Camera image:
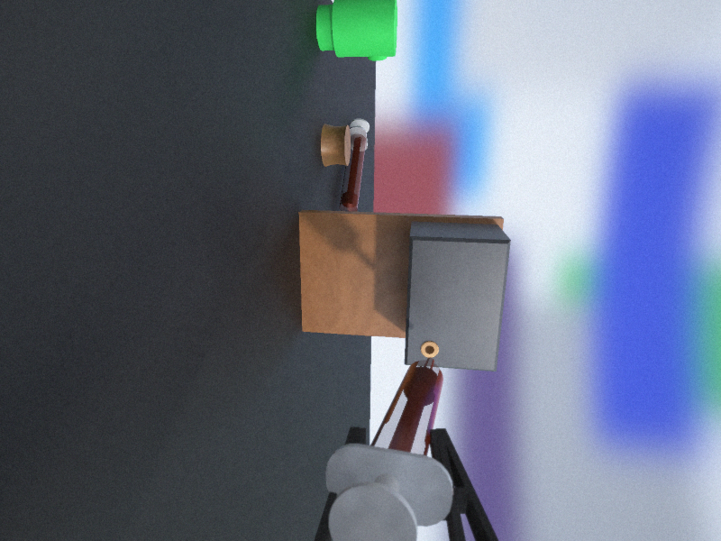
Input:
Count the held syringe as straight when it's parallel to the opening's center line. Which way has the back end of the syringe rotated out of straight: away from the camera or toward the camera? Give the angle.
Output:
Toward the camera, 12°
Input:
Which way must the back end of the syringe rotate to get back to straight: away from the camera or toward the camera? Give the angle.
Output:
Away from the camera, 12°
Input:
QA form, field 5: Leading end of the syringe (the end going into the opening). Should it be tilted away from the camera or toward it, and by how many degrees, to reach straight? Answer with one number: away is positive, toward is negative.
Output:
-12°
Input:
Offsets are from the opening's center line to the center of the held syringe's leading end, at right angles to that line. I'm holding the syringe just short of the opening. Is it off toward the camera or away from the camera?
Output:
It's off toward the camera.
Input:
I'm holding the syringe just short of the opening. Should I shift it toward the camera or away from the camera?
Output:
I should shift it away from the camera.
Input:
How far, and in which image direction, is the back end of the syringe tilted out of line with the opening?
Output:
6° to the left
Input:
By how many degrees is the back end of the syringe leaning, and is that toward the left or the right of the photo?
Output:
6°, toward the left.
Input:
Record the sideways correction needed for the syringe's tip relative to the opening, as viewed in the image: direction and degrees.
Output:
Left, 6°
